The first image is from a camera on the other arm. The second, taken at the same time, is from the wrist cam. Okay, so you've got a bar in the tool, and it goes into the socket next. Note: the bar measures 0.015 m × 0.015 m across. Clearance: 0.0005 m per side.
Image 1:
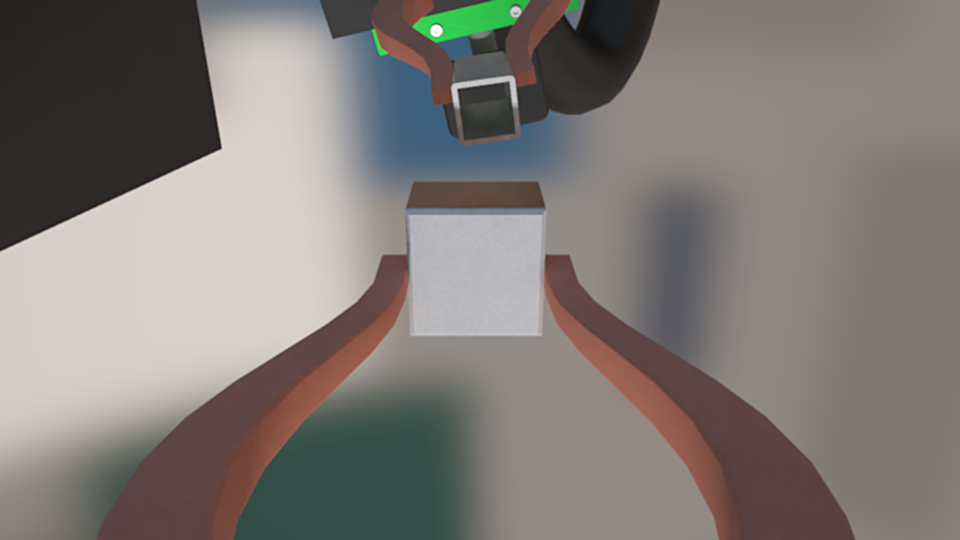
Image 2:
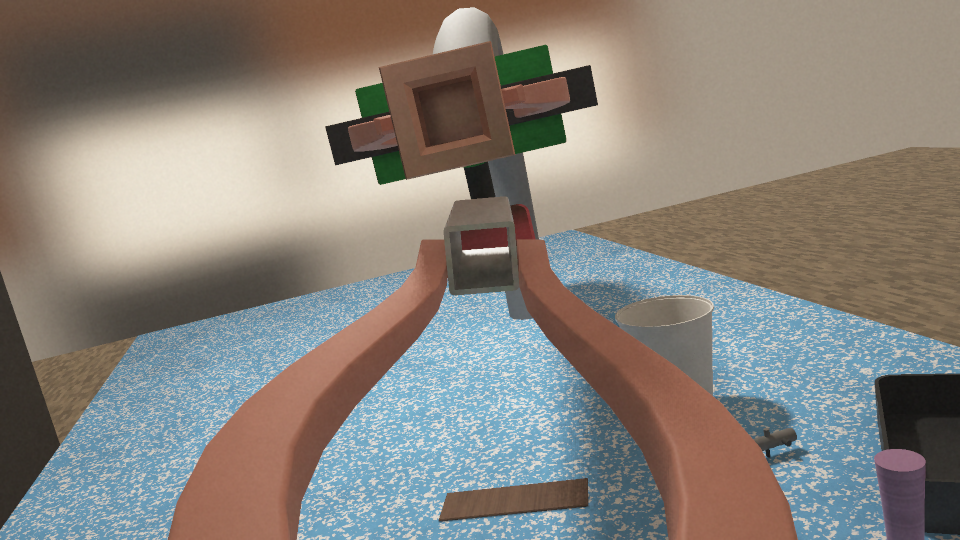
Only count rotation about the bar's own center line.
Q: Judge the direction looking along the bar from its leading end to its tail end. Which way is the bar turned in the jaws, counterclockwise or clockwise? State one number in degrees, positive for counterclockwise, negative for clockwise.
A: -5.0

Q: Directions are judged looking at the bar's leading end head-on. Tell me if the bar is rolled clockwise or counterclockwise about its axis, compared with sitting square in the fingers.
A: Clockwise
